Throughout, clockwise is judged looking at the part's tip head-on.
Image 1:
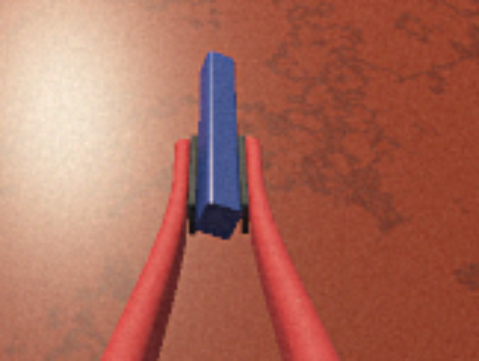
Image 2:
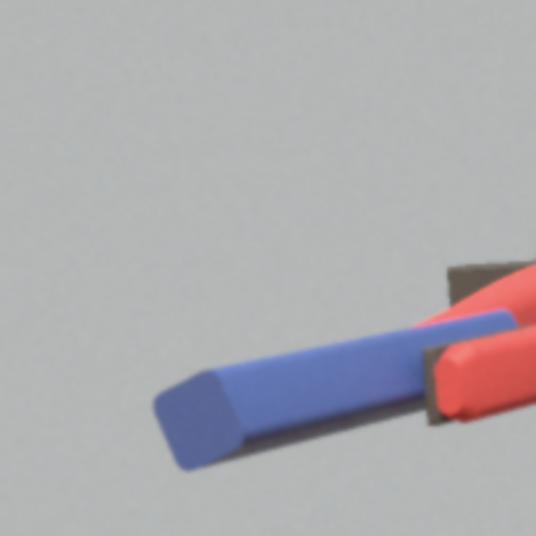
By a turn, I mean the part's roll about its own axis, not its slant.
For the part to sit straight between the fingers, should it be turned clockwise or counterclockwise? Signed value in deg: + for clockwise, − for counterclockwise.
22
